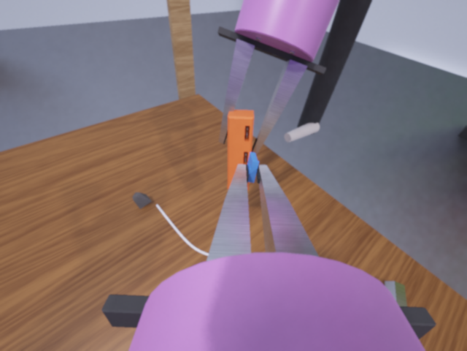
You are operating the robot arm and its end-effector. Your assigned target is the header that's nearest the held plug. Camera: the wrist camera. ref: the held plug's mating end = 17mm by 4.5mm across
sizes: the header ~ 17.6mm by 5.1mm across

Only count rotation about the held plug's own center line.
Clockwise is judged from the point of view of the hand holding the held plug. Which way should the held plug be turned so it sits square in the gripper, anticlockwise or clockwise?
Anticlockwise
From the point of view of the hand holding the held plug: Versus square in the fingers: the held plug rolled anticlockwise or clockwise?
Clockwise
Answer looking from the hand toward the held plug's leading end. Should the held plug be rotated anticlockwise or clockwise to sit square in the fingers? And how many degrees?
Anticlockwise, 8°
